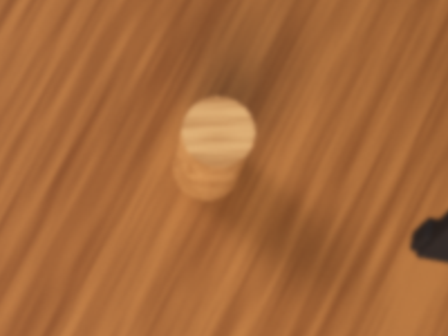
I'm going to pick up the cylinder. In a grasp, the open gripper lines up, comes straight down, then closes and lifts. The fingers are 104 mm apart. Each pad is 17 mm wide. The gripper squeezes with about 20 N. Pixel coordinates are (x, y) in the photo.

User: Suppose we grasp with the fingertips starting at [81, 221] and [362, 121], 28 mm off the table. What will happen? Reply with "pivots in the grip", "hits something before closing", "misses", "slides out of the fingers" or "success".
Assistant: success
